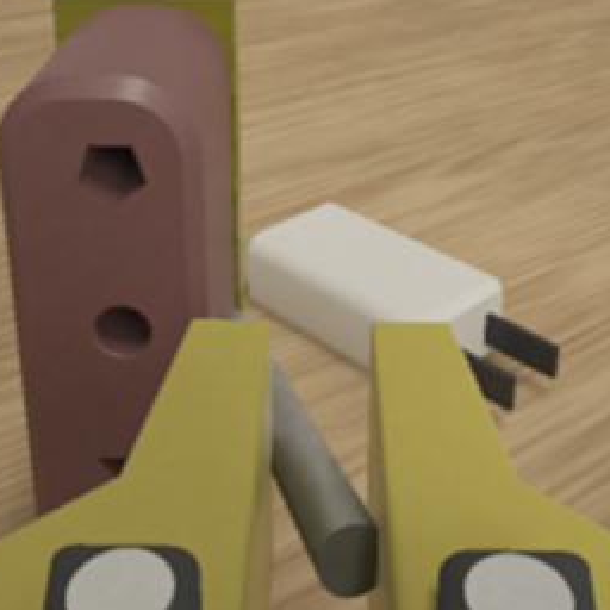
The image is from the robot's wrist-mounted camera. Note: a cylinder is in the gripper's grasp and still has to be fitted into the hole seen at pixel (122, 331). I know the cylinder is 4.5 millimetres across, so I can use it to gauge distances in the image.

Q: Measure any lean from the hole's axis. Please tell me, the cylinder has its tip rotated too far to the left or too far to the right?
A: Too far to the left.

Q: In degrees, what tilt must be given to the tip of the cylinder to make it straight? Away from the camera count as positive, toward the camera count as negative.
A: -19°

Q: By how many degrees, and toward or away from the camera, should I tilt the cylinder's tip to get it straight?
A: 19 degrees, toward the camera.

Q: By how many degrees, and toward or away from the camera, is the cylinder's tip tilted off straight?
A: 19 degrees, away from the camera.

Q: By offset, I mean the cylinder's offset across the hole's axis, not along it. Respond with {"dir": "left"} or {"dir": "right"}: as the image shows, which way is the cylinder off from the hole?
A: {"dir": "right"}

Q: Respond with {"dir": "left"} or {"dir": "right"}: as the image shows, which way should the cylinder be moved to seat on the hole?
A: {"dir": "left"}

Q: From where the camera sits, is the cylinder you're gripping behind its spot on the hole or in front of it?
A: In front
